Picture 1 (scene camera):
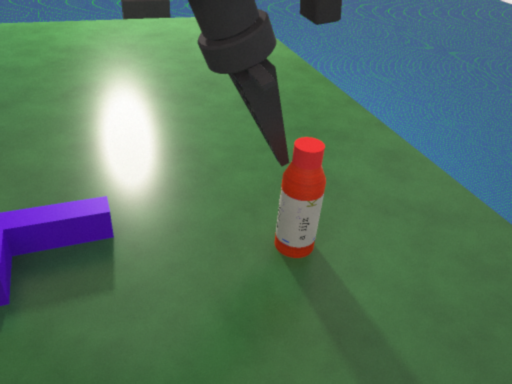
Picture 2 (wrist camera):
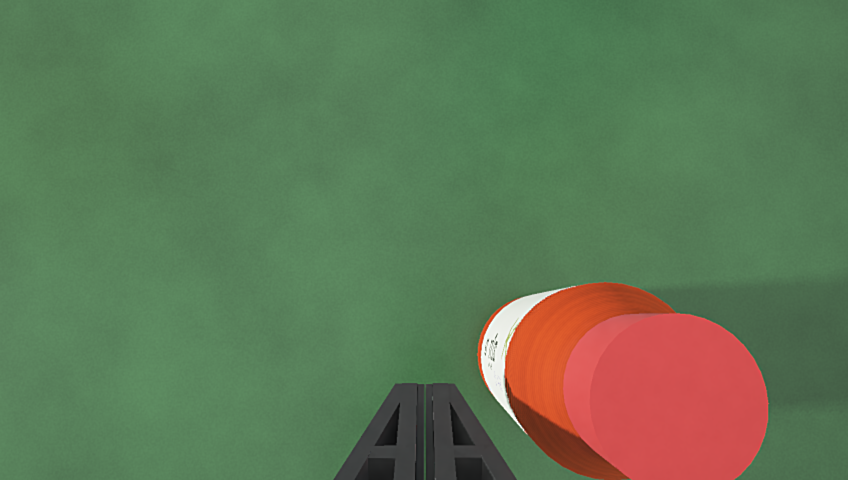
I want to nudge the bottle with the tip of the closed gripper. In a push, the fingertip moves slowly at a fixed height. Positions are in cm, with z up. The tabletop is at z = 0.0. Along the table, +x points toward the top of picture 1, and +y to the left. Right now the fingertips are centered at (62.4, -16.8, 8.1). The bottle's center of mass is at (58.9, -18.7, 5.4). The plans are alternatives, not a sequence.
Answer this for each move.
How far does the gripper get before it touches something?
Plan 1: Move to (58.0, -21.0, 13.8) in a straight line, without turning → About 2.1 cm
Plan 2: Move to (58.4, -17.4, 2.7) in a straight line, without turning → About 1.8 cm
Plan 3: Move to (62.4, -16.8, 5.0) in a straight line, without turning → All the way
